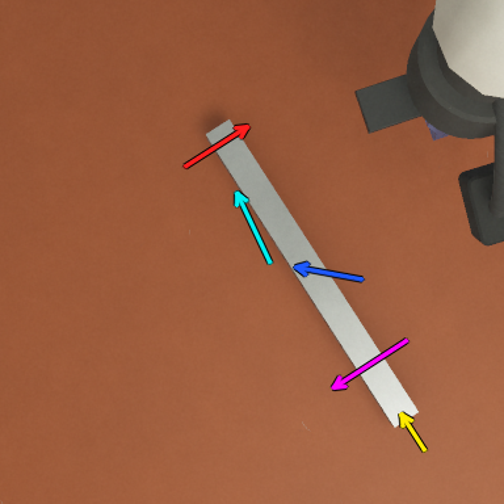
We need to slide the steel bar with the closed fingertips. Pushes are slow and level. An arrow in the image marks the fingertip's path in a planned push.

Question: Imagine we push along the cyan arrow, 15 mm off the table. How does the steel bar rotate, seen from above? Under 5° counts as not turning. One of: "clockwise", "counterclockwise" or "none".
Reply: none
